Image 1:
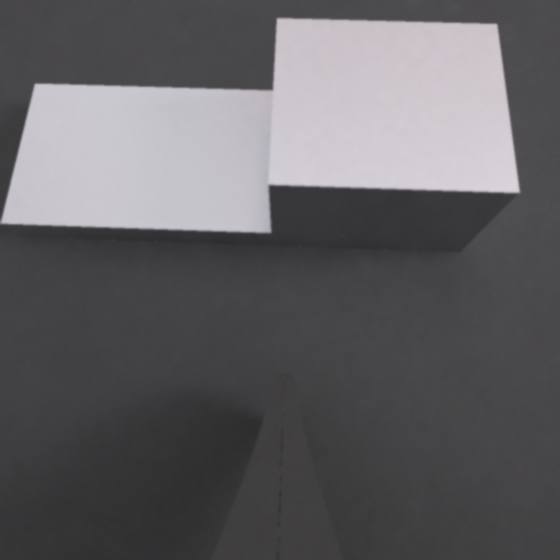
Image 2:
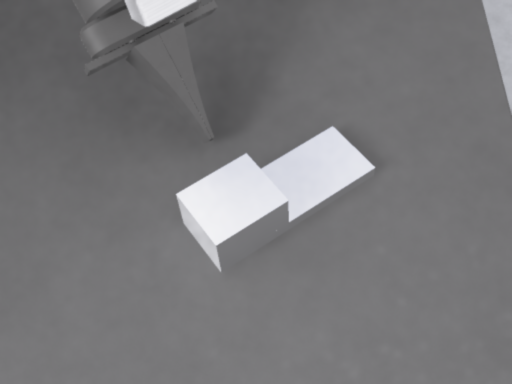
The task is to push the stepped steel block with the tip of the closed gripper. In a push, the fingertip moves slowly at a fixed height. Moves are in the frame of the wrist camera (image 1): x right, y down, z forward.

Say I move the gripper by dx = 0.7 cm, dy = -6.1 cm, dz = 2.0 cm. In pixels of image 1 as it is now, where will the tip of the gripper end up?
(305, 177)

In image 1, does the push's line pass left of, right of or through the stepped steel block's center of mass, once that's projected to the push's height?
Through it

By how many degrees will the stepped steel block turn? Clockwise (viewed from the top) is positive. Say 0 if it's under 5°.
0

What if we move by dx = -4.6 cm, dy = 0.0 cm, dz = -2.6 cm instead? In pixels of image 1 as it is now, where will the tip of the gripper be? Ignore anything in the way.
(56, 427)

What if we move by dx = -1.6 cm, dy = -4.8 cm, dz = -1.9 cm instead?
(210, 198)
